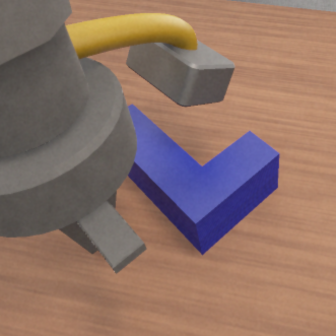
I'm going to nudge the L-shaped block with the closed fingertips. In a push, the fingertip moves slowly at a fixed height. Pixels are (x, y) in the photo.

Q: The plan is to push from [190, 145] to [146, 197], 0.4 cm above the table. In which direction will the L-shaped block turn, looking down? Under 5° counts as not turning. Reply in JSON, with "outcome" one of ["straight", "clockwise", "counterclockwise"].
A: {"outcome": "counterclockwise"}
